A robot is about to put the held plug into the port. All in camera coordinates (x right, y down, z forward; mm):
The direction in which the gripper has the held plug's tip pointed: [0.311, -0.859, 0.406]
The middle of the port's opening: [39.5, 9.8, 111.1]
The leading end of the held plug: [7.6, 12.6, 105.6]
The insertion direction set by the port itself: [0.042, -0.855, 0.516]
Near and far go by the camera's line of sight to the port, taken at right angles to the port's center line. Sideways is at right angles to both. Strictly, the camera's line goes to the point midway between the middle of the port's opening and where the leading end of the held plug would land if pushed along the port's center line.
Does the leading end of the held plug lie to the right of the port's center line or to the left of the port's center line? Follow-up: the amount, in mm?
30.3 mm left
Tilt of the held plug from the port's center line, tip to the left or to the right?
Right
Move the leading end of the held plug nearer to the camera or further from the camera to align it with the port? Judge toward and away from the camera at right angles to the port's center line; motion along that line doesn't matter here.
Further
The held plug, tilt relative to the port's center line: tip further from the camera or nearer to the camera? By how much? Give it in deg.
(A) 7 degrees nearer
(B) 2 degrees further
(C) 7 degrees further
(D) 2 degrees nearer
D
